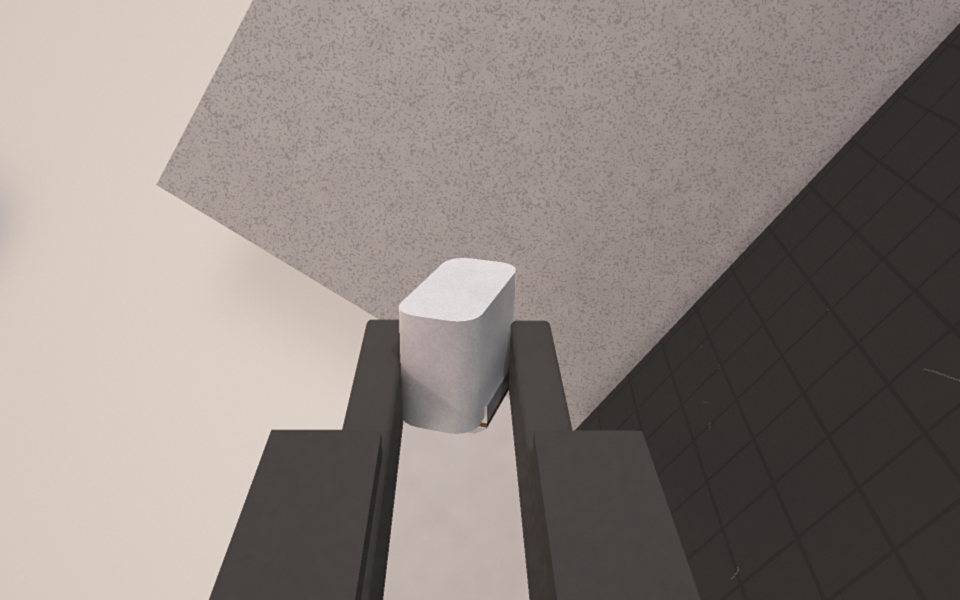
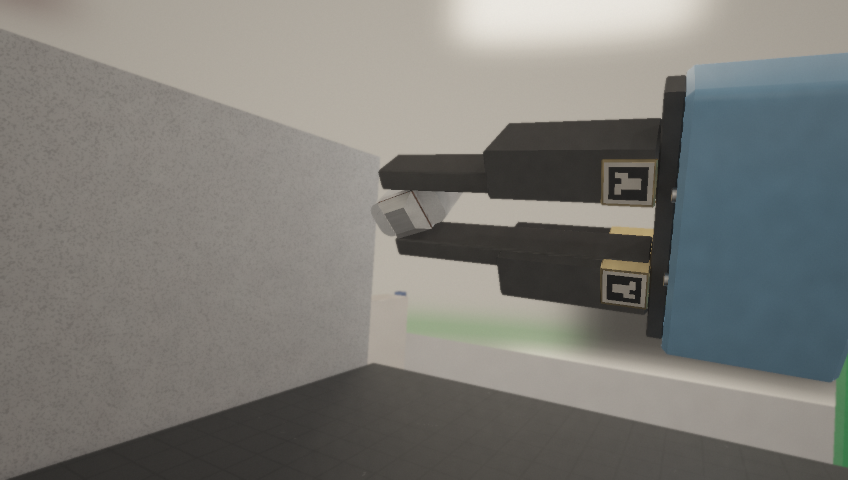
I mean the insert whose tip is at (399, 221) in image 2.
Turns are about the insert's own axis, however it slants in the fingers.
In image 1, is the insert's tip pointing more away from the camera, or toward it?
Away

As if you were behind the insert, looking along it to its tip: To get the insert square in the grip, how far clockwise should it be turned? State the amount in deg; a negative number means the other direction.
-19

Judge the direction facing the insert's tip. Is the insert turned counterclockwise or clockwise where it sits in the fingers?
Counterclockwise
